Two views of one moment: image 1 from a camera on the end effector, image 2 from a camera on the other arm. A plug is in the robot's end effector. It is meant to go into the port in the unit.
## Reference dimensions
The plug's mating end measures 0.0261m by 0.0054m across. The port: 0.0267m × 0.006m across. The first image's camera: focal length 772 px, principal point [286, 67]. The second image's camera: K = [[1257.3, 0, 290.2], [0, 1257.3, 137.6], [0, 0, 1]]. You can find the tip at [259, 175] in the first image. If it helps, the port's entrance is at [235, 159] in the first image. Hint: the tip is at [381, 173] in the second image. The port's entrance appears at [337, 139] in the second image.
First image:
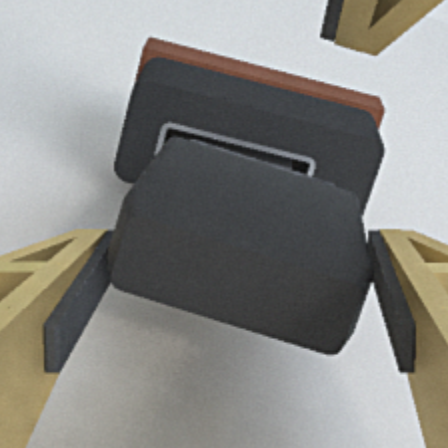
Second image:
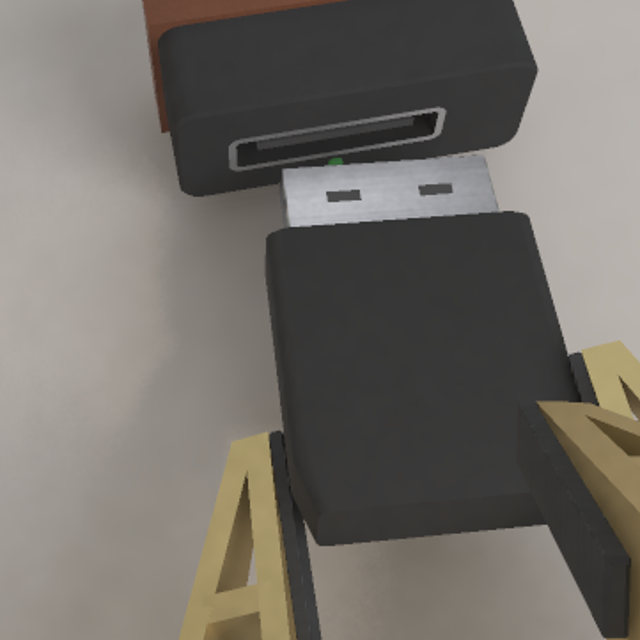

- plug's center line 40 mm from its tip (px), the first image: [239, 267]
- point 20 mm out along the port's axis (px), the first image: [230, 212]
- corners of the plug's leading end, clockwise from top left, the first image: [191, 138], [335, 183], [326, 212], [182, 167]
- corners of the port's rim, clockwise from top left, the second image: [236, 143], [439, 110], [433, 134], [236, 167]
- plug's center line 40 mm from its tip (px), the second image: [439, 468]
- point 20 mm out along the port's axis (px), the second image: [372, 276]
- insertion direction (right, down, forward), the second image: [-0.20, -0.84, 0.50]
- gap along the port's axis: 6.7 mm
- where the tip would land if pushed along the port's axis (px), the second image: [369, 129]
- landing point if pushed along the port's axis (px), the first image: [259, 159]

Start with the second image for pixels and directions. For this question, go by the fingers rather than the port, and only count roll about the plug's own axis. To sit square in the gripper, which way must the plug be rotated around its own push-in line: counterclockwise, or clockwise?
It must be rotated counterclockwise, by 18 degrees.

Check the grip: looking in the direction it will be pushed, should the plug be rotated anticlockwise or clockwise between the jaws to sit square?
It should be rotated anticlockwise between the jaws.

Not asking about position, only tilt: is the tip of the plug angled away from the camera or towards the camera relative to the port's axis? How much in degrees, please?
away, 9 deg

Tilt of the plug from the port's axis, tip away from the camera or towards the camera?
away

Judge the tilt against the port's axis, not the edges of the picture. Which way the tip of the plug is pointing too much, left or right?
It points too much to the right.

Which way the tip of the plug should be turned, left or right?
It should be turned to the left.

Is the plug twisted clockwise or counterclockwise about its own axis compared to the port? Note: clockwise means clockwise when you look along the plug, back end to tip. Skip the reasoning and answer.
clockwise

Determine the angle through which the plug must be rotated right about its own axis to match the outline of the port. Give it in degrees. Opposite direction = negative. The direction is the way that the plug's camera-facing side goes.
-2

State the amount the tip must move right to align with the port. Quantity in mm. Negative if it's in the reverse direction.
-4.3

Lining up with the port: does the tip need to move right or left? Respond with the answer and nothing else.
left

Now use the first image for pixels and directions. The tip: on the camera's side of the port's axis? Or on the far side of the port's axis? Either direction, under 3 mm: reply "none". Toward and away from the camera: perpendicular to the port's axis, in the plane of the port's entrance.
none
